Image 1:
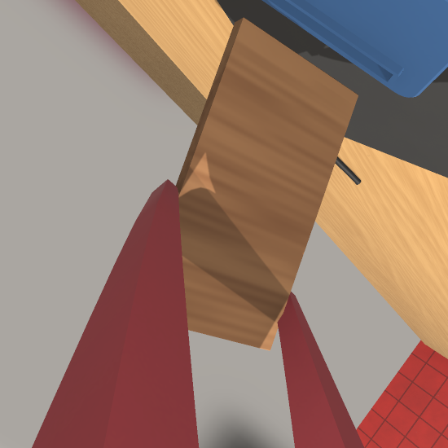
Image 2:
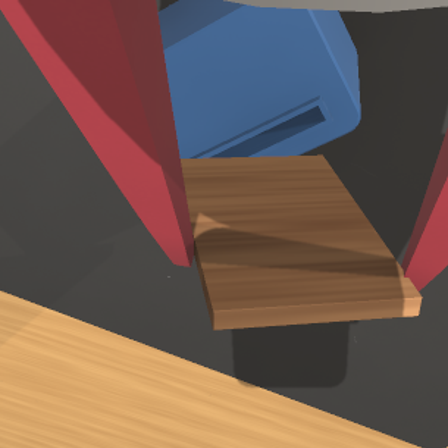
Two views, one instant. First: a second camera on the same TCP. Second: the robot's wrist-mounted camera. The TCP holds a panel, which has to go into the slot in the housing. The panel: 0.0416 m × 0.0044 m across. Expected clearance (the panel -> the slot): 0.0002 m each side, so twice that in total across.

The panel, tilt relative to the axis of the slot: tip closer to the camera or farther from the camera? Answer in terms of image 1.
Farther
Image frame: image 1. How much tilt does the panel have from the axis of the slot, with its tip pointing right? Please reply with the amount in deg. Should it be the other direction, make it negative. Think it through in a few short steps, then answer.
Tip at [300, 60]
50 mm back along its center line: [239, 233]
If it were straight, that would be at [190, 207]
The difference has a component of 54.0 px right
At about 3.73 px/mm, that's 54.0 / 3.73 = 14.5 mm
Its tail end leans asin(14.5 / 50) = 17° that way, so its tip points left
=> -17
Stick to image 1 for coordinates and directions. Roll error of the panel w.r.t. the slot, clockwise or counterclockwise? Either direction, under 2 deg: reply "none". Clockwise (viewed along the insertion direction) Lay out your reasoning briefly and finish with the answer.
Across its tip, its midline runs from [239, 19] to [353, 95]
Matched to the slot, that would run from [228, 36] to [374, 84]
So it's rolled about 32° clockwise
=> Clockwise
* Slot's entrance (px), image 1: [326, 34]
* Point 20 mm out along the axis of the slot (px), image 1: [282, 92]
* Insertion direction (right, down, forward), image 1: [0.60, -0.80, 0.03]
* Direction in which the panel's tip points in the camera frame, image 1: [0.33, -0.94, 0.05]
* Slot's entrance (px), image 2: [255, 144]
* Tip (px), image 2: [249, 164]
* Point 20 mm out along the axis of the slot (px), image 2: [250, 181]
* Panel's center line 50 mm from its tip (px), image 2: [288, 247]
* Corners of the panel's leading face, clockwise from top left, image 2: [173, 158], [322, 154], [321, 169], [173, 174]
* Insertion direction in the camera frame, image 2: [0.06, -0.69, 0.72]
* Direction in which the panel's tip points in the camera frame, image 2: [-0.20, -0.57, 0.80]
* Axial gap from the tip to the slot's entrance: 9.9 mm
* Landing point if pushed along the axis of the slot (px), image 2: [251, 146]
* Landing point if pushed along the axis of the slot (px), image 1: [322, 31]
